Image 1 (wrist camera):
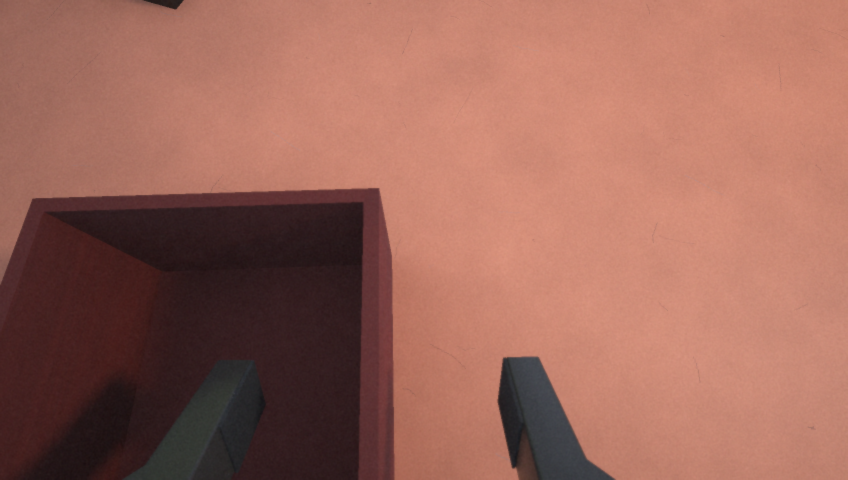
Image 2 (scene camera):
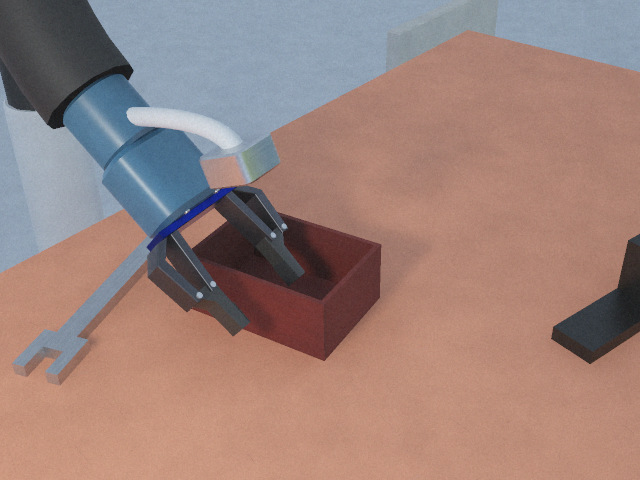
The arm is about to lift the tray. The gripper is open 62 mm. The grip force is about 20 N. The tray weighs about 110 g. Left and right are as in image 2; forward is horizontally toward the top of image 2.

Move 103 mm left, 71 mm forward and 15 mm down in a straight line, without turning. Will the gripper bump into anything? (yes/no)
yes
